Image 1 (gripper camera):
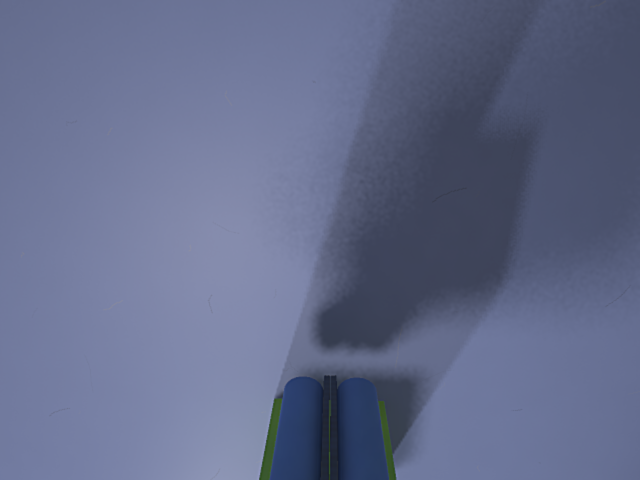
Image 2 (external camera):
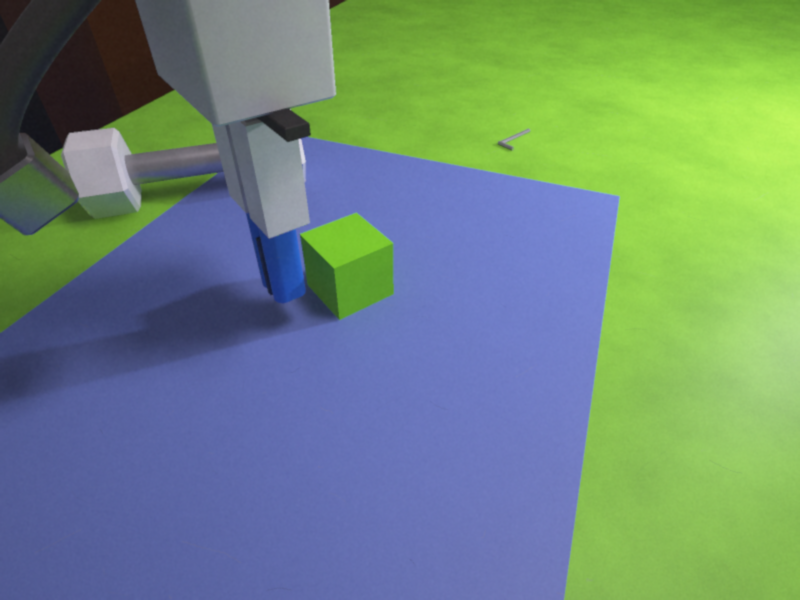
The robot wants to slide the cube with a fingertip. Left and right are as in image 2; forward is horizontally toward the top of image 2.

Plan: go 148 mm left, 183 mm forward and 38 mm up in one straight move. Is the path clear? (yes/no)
yes
